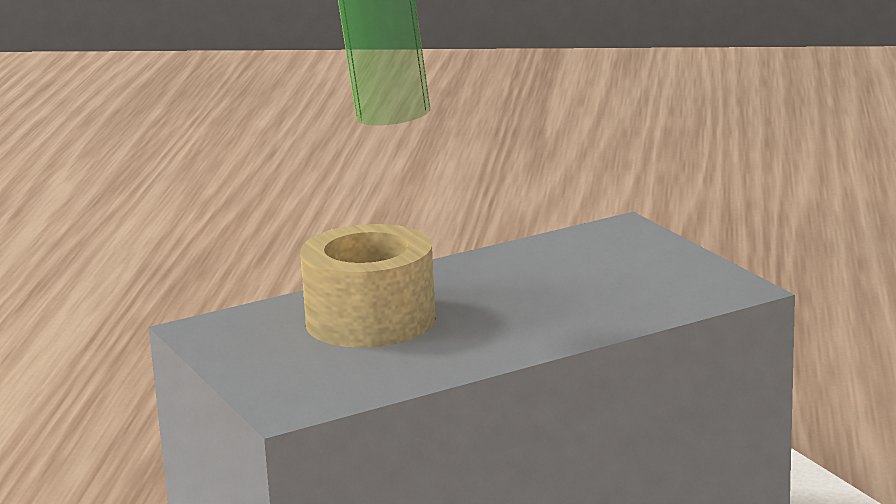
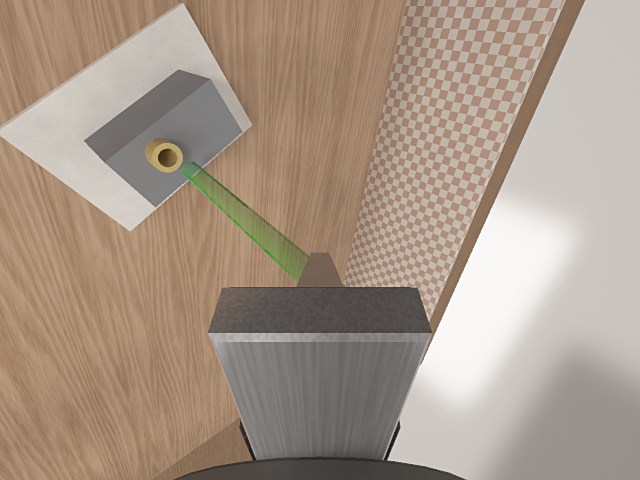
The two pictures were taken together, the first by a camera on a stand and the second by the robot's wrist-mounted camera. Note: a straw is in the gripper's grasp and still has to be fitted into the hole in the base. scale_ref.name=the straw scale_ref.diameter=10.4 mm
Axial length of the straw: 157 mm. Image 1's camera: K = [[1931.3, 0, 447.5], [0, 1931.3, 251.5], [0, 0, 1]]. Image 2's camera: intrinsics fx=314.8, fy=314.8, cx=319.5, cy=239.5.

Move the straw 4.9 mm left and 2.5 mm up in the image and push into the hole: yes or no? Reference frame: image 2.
No. Tilt the straw's back end 5.0° right, pivoting on its leading end. Then make that move, and slide it straight in.
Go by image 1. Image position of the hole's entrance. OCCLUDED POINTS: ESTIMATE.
[366, 247]
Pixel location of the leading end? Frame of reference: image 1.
[393, 113]
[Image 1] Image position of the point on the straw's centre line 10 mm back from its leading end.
[383, 43]
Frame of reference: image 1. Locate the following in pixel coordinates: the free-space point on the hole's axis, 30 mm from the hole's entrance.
[353, 43]
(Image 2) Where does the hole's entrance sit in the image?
[167, 158]
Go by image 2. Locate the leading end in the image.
[190, 169]
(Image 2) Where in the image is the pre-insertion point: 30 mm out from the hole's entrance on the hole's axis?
[188, 173]
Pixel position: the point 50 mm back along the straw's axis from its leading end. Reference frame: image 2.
[225, 200]
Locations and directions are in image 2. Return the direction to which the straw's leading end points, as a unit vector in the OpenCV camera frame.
[-0.62, -0.46, 0.64]
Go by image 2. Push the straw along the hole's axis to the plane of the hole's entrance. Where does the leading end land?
[176, 159]
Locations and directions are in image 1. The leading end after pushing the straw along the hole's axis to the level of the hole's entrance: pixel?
[401, 251]
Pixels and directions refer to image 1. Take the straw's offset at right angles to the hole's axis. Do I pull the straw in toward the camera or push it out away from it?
Push it out away from the camera, 2.5 mm.
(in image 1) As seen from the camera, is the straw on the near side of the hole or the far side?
near
